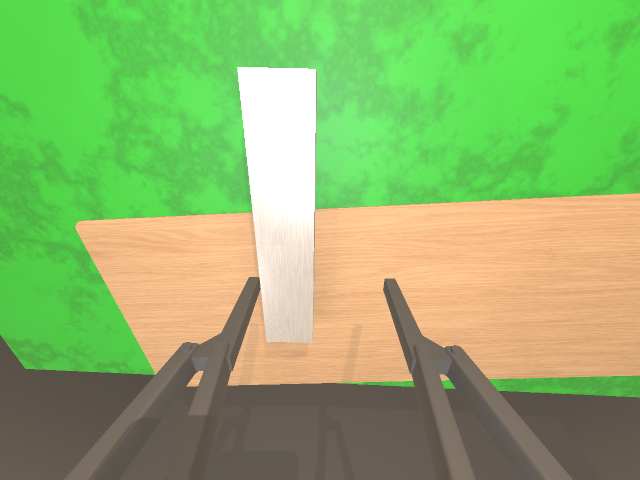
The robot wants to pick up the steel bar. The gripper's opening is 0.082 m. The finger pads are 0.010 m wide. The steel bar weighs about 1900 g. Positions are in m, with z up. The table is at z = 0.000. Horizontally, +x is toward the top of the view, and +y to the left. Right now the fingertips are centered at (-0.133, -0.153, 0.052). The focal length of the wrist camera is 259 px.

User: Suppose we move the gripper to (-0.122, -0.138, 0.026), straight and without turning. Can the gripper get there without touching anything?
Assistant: Yes.
